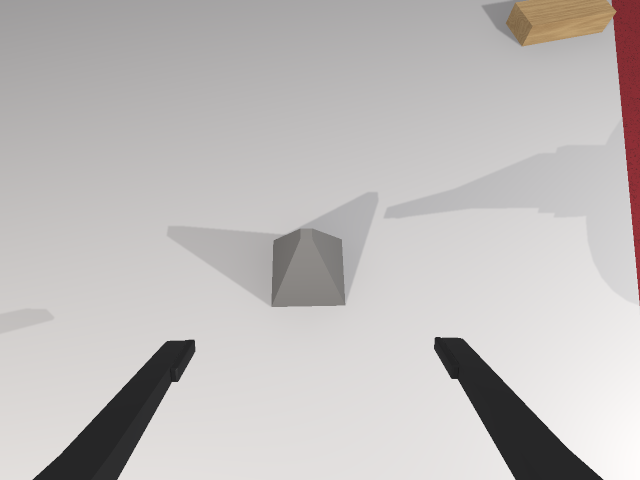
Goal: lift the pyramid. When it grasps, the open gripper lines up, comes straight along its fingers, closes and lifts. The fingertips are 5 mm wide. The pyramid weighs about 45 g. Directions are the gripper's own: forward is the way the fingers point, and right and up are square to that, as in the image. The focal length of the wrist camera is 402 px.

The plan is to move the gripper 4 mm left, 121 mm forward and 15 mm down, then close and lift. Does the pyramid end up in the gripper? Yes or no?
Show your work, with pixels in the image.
Open fingertips: (245, 273) and (371, 272)
Their height above the table: 12 mm
Way in: clear.
The fingers overlap it by 17 mm from their tips.
Width at the pads: 39 mm
Once gripped, the pads press on it about 20° from head-on.
Weight: about 45 g
Center of mass: (307, 262)
The pads can hold that.
Answer: Yes
